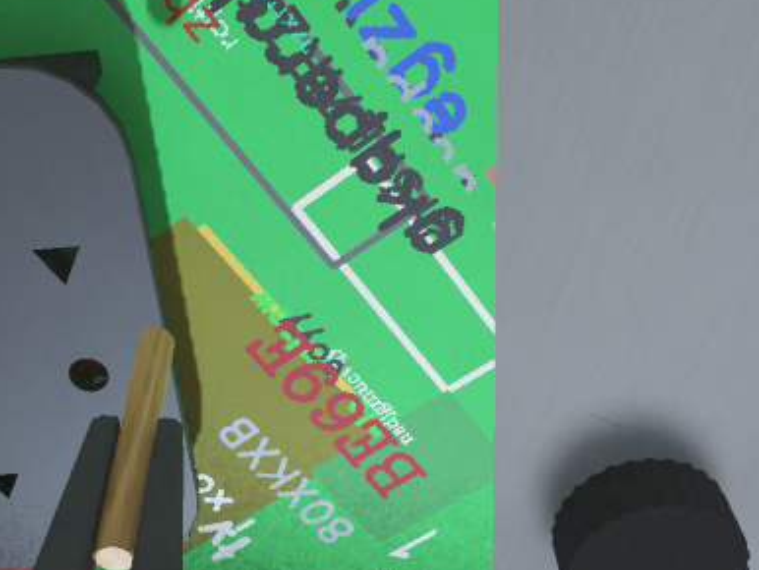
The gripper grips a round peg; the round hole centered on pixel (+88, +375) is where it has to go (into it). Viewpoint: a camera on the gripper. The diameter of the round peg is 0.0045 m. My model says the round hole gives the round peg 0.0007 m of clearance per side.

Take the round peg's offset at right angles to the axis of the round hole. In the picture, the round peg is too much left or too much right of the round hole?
Too much right

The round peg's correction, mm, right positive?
-7.8 mm

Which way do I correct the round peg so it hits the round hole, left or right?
left

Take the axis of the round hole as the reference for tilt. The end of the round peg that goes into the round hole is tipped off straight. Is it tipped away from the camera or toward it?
toward

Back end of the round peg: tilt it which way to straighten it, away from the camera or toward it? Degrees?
Toward the camera, 6°

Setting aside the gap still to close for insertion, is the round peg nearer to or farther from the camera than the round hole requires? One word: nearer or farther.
nearer

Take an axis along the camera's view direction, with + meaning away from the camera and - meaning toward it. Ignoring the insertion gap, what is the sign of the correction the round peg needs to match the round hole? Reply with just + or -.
+
